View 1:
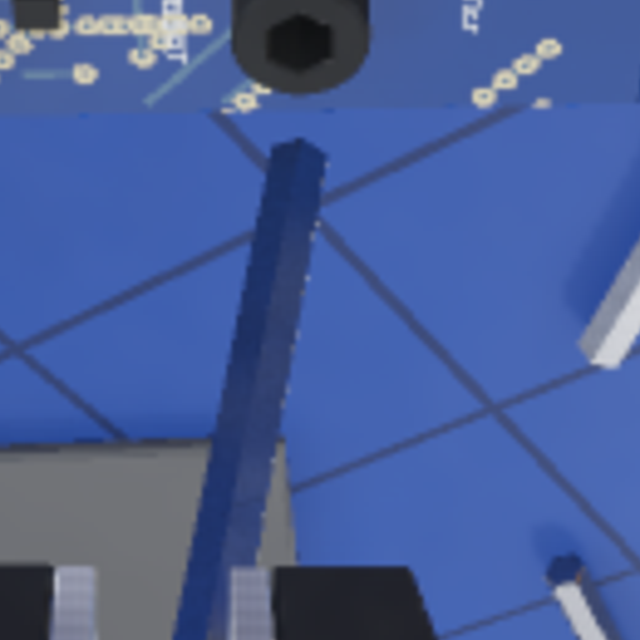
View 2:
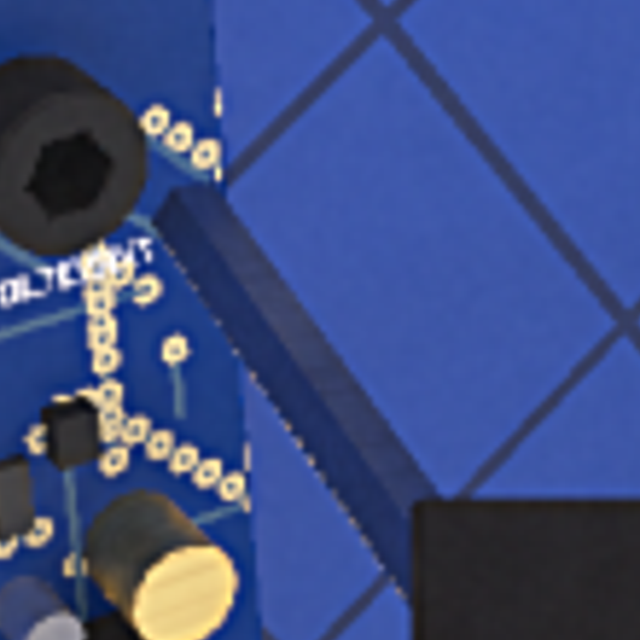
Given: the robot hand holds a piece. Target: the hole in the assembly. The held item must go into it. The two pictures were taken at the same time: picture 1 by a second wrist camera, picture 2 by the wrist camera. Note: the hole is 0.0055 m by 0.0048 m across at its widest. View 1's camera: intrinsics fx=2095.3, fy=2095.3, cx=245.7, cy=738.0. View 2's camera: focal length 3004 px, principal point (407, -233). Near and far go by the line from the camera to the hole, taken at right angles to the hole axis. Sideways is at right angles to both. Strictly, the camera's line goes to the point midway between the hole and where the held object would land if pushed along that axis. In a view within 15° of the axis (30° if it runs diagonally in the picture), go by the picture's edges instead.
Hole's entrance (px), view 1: (300, 45)
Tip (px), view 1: (298, 161)
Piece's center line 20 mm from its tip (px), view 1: (262, 352)
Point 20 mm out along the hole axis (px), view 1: (299, 249)
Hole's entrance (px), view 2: (71, 176)
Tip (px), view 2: (188, 213)
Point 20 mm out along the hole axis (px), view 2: (226, 312)
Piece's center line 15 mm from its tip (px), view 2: (288, 356)
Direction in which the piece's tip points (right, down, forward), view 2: [-0.41, -0.38, 0.83]
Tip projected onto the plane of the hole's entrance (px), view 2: (127, 162)
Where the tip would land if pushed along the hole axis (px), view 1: (298, 82)
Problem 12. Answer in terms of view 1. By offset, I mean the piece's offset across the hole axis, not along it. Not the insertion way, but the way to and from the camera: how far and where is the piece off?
3.6 mm too far from the camera
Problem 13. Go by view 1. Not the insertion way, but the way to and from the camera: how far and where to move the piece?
3.6 mm closer to the camera
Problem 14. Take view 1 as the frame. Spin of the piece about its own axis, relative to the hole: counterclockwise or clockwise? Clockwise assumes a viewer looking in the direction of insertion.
Clockwise
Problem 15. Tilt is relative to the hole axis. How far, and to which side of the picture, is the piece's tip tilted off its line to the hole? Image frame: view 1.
7° to the right
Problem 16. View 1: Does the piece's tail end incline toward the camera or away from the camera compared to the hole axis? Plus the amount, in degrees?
Toward, 6 degrees
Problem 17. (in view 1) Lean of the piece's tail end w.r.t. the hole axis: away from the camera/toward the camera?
Toward
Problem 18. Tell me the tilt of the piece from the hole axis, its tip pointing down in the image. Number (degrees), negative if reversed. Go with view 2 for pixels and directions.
-9
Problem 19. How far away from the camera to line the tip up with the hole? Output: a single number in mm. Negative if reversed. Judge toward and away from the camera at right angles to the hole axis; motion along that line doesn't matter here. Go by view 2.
-2.4
